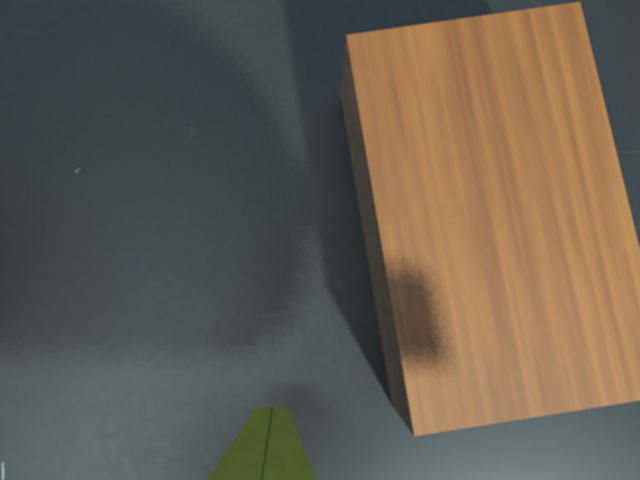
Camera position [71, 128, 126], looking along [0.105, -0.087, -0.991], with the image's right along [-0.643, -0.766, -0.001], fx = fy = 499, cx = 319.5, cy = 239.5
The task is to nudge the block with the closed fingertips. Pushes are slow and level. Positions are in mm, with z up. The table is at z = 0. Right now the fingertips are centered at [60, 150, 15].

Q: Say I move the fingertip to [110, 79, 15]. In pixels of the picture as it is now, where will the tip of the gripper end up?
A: [372, 48]

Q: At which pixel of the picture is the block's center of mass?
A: [479, 218]

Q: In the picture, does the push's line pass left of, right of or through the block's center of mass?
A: Left of it

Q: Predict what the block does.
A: It slides, and turns clockwise by about 15° (seen from above).
